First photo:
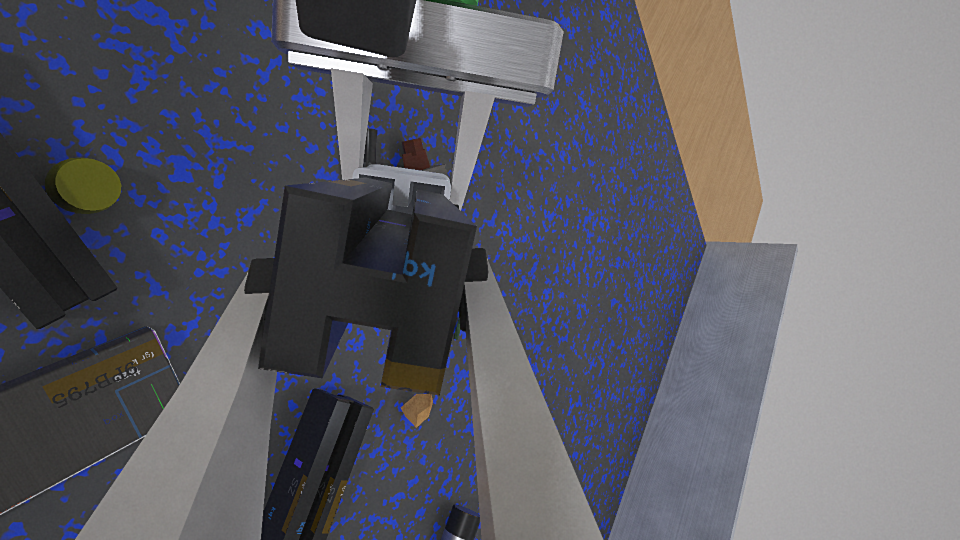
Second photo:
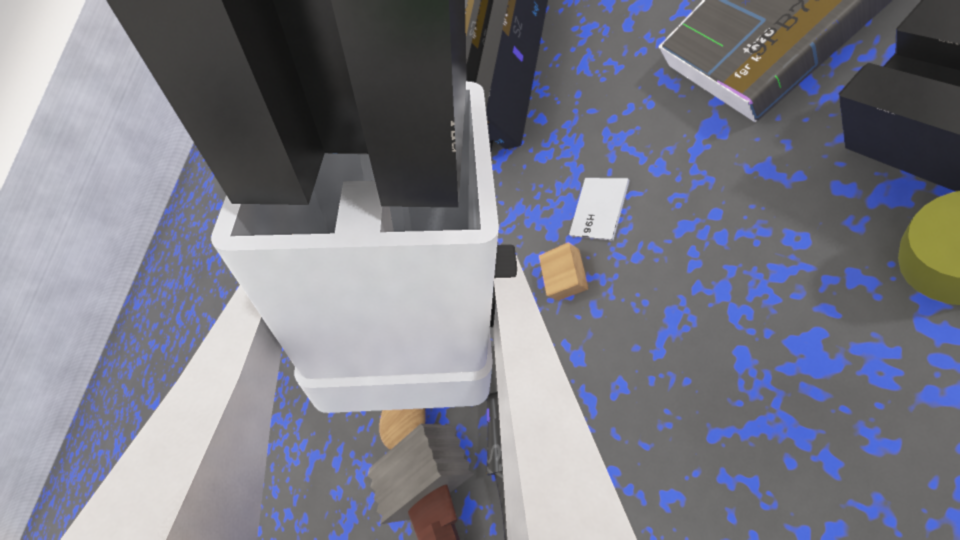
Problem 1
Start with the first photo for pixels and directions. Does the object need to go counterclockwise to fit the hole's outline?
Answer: Yes
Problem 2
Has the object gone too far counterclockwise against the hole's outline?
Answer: No
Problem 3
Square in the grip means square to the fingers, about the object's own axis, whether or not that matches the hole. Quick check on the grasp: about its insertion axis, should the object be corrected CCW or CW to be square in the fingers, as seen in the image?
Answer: CCW
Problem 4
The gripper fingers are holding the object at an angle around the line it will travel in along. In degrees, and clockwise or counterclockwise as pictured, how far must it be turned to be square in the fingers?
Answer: 14 degrees, counterclockwise
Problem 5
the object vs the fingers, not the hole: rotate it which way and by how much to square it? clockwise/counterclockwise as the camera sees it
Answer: counterclockwise, 14°
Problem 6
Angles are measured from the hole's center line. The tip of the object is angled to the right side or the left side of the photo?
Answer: It is angled to the left side.
